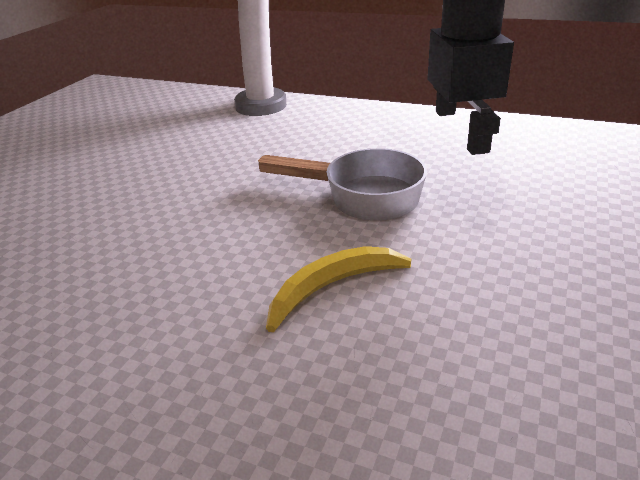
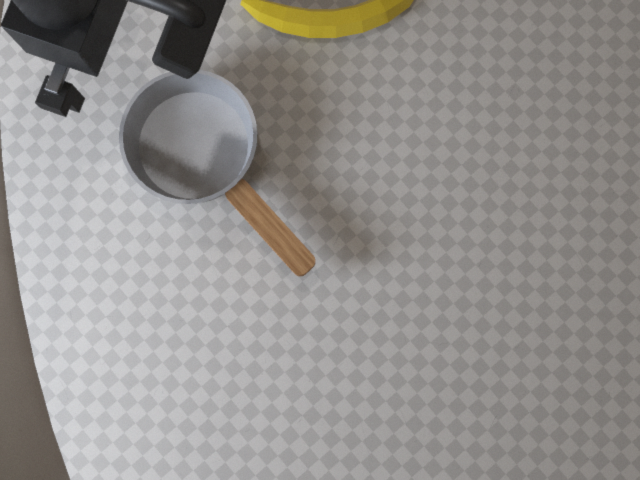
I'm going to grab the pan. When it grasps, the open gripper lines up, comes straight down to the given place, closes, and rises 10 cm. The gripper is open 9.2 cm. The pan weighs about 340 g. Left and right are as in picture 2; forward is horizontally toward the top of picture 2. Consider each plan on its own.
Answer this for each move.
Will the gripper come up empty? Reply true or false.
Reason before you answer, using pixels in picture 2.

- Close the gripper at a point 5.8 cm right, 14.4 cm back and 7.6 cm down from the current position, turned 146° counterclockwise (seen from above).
Open fingertips: (134, 263) and (219, 200)
Their height above the table: 1.7 cm
Way in: a finger hits the pan at (216, 192).
Answer: true

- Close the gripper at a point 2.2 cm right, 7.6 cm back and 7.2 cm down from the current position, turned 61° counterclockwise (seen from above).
Open fingertips: (104, 117) and (172, 192)
Their height above the table: 2.1 cm
Way in: a finger hits the pan at (177, 198).
Answer: true
